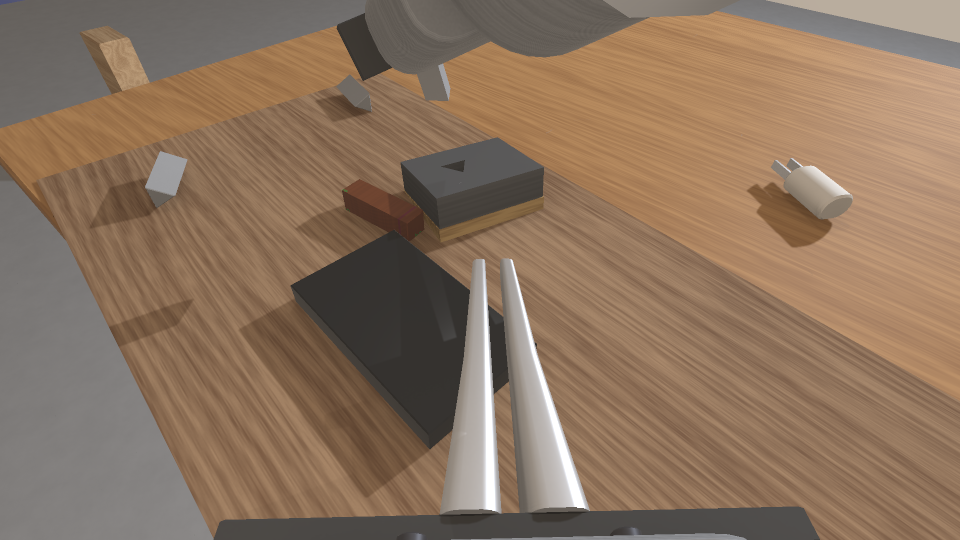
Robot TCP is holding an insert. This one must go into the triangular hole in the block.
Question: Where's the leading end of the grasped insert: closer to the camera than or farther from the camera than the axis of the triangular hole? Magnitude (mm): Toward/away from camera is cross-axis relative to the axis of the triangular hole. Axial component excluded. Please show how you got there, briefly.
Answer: Leading end at (441, 97), triangular hole at (456, 166)
Gap along the axis ≈ 45.5 mm
Pushed straight in, it lands at (448, 173)
Its miss has a component of 6.9 px closer to the camera
Scale that way ≈ 0.73 px/mm
Offset = 6.9 / 0.73 = 9.5 mm
So: Closer, 9.5 mm
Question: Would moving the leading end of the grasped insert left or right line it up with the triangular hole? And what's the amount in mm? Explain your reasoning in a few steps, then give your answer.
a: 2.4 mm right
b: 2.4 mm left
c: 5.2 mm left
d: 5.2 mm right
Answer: Leading end at (441, 97), triangular hole at (456, 166)
Gap along the axis ≈ 45.5 mm
Pushed straight in, it lands at (448, 173)
Its miss has a component of 8.5 px left
Scale that way ≈ 1.65 px/mm
Offset = 8.5 / 1.65 = 5.2 mm
So: d
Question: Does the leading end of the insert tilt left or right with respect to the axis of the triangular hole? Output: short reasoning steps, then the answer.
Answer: Leading end at (441, 97)
10 mm back along its center line: (436, 79)
If it were straight, that would be at (440, 77)
The difference has a component of 4.0 px left
At about 1.89 px/mm, that's 4.0 / 1.89 = 2.1 mm
Its tail end leans asin(2.1 / 10) = 12° that way, so its leading end points right
So: Right
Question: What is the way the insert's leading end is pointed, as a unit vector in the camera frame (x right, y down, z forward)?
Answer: [0.25, 0.71, 0.66]
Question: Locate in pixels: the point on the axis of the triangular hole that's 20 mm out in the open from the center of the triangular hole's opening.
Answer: (453, 134)
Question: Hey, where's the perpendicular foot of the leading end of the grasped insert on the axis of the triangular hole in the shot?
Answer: (450, 90)
